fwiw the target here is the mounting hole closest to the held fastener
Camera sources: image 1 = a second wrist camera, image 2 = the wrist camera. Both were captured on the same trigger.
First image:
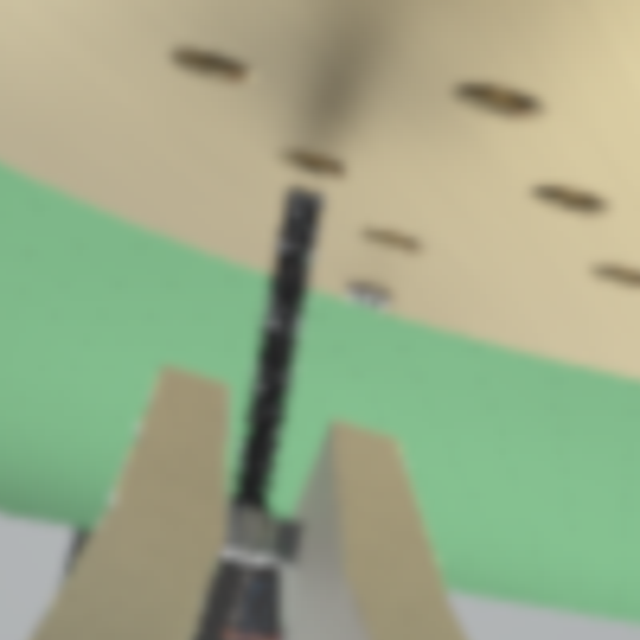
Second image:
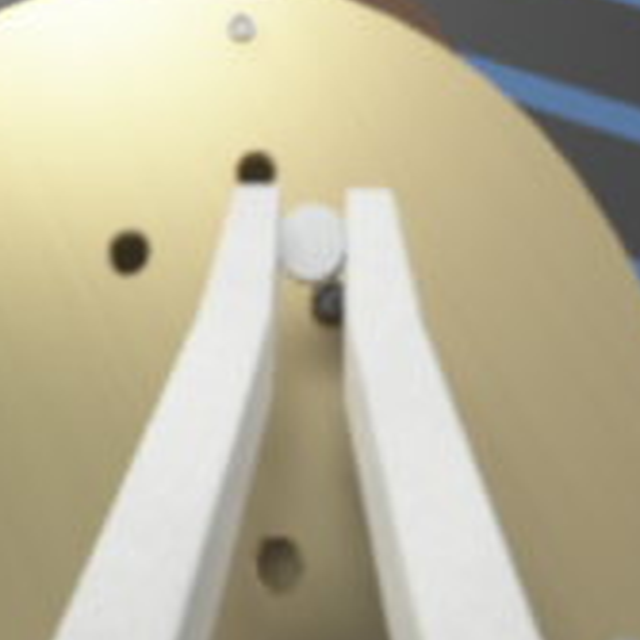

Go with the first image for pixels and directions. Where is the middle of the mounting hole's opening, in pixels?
(313, 163)

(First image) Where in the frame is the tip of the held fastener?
(306, 191)

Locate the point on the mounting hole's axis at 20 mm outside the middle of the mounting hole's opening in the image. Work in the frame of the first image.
(237, 460)

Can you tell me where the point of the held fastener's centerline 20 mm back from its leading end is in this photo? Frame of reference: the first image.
(251, 497)

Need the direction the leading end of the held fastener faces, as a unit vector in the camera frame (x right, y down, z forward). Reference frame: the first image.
[0.18, -0.94, 0.28]

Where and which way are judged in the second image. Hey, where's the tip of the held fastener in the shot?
(330, 299)

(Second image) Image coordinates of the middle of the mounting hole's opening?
(331, 303)

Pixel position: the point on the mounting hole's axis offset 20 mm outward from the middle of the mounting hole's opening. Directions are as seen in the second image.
(328, 257)

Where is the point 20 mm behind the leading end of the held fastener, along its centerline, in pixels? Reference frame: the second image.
(314, 251)

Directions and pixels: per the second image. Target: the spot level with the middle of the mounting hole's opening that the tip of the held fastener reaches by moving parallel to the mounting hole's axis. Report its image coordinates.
(331, 304)

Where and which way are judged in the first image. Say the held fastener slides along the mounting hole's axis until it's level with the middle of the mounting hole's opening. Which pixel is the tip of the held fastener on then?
(313, 163)

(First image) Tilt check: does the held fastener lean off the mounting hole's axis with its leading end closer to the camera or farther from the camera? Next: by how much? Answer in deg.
Closer, 1°

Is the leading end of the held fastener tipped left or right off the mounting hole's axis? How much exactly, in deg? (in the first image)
Left, 4°

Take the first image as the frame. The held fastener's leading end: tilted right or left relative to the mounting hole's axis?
Left
